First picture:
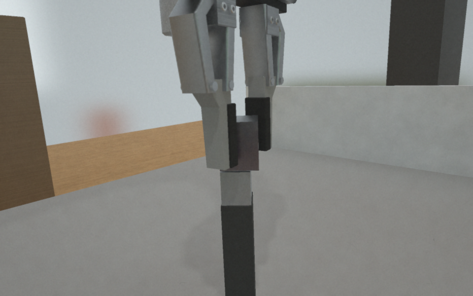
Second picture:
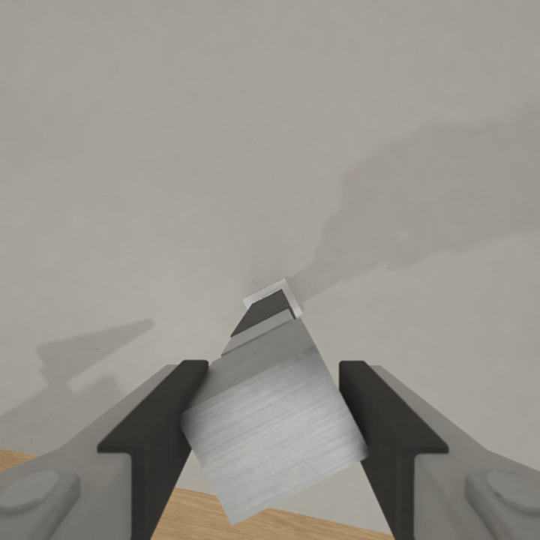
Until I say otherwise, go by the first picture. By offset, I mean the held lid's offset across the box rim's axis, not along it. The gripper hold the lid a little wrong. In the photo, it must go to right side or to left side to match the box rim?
Left side
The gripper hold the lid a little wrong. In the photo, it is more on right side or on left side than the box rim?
Right side
